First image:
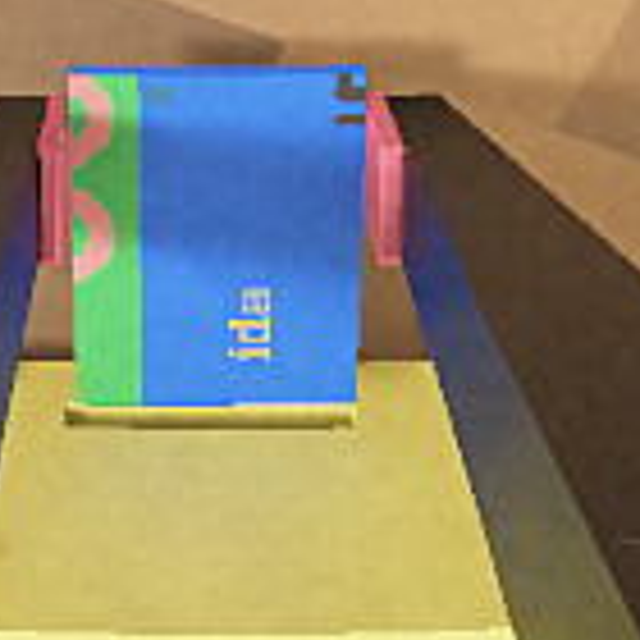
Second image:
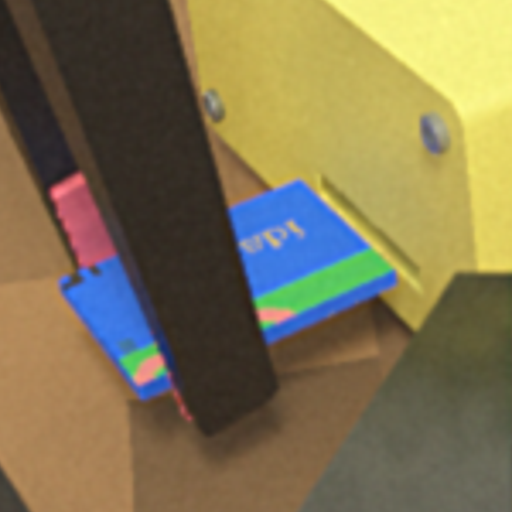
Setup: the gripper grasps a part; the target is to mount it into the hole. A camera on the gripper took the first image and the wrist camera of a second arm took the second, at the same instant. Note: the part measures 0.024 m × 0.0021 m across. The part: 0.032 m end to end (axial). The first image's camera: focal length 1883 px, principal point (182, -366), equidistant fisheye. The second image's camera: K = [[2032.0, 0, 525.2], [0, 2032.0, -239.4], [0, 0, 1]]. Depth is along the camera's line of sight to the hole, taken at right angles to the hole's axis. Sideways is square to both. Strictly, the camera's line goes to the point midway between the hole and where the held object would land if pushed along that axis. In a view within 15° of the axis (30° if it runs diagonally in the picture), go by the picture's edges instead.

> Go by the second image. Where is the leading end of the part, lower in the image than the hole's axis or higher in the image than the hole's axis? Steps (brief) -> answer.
Leading end at (347, 229), hole at (366, 229)
Gap along the axis ≈ 2.3 mm
Pushed straight in, it lands at (364, 222)
Its miss has a component of 7.5 px up in the image
Scale that way ≈ 8.44 px/mm
Offset = 7.5 / 8.44 = 0.9 mm
Final answer: Higher
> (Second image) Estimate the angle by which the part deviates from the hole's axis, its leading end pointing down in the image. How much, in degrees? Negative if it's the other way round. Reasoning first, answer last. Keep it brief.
Leading end at (347, 229)
30 mm back along its center line: (114, 330)
If it were straight, that would be at (114, 330)
The difference has a component of 0.0 px up in the image
At about 9.02 px/mm, that's 0.0 / 9.02 = 0.0 mm
Its rear end leans asin(0.0 / 30) = 0° that way
Final answer: 0
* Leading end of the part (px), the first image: (216, 400)
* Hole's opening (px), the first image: (210, 417)
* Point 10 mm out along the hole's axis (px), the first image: (210, 322)
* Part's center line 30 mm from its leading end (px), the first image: (217, 92)
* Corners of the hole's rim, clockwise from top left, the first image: (69, 405), (351, 406), (354, 425), (66, 425)
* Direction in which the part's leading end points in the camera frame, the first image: [0.00, 0.98, 0.18]
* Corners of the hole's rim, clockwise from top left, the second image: (316, 171), (418, 268), (420, 291), (319, 192)
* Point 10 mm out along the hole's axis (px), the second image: (293, 261)
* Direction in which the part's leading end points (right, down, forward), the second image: [0.83, -0.27, 0.48]
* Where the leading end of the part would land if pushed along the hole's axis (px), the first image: (216, 421)
